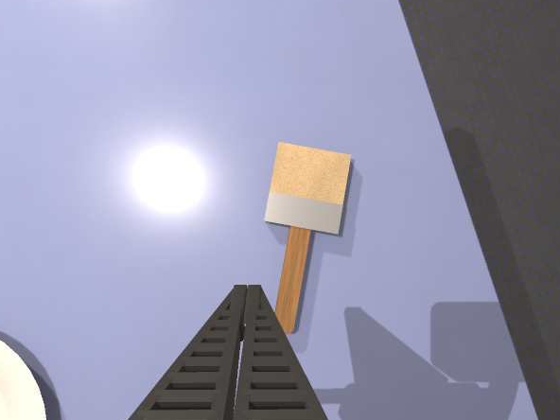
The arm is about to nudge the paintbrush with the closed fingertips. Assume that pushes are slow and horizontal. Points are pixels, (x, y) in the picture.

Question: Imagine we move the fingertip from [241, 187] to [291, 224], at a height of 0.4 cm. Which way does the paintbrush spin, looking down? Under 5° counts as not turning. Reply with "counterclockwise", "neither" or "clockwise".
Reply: counterclockwise
